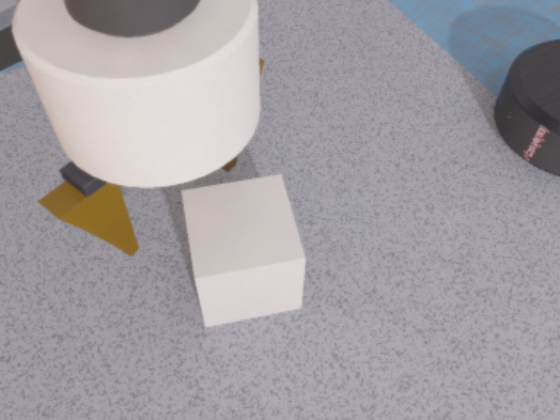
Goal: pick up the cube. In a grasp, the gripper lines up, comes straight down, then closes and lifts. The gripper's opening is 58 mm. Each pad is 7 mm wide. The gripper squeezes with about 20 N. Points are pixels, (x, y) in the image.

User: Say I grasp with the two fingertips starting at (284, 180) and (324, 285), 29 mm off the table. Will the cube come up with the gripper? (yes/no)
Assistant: no
